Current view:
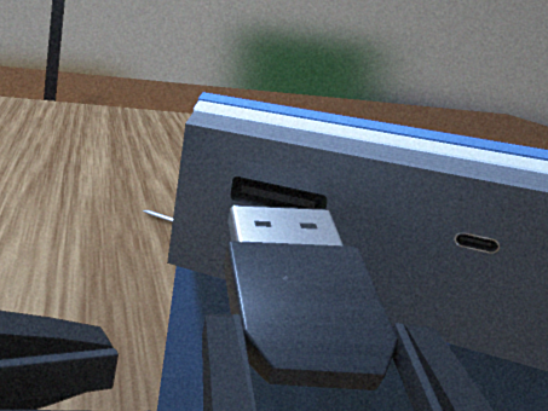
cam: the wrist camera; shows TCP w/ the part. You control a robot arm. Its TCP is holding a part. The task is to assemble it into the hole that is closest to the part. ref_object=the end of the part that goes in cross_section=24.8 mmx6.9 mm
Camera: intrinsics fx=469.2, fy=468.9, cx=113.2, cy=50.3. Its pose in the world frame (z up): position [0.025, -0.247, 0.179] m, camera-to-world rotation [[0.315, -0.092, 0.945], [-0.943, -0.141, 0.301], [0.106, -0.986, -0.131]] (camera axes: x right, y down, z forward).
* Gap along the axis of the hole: 12.9 mm
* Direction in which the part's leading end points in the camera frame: [0.06, -0.53, 0.84]

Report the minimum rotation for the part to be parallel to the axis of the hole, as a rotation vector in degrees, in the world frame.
[0, 25, -17]
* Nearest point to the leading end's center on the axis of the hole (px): (278, 217)
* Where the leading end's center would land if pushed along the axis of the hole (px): (277, 196)
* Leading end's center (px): (277, 216)

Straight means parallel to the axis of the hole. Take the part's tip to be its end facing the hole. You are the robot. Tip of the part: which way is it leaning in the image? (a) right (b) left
b

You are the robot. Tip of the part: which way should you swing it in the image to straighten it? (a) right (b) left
a

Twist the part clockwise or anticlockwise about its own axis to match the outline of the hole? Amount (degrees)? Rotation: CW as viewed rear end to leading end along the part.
Clockwise, 1.4°

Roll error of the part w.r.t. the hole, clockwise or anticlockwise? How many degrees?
Anticlockwise, 1.4°
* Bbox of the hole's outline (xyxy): [229, 175, 328, 221]
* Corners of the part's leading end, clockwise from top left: (230, 205), (330, 209), (324, 227), (227, 222)
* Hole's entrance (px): (277, 197)

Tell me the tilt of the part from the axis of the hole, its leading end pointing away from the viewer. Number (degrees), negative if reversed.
-28.2
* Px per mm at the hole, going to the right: 3.8
